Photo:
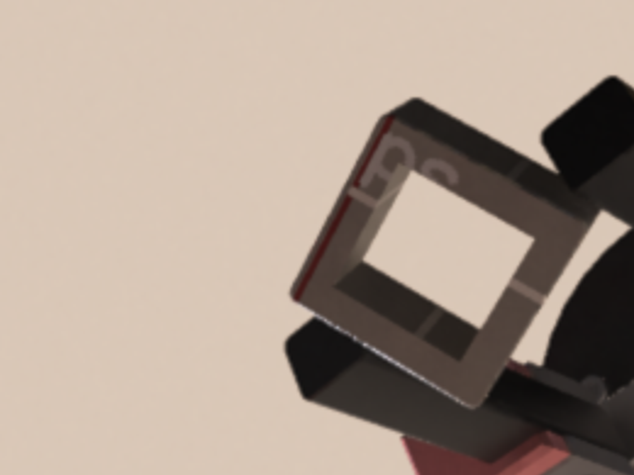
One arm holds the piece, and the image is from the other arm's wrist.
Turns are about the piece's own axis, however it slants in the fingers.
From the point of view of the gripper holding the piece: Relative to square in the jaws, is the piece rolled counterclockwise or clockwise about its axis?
Clockwise
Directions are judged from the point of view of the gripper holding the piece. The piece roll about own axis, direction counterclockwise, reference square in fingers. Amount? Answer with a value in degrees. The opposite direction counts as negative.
-21
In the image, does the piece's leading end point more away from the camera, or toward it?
Toward
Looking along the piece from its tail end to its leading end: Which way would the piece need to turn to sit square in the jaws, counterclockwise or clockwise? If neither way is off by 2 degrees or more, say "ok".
Counterclockwise
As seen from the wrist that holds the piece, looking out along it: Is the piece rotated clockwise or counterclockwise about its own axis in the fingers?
Clockwise
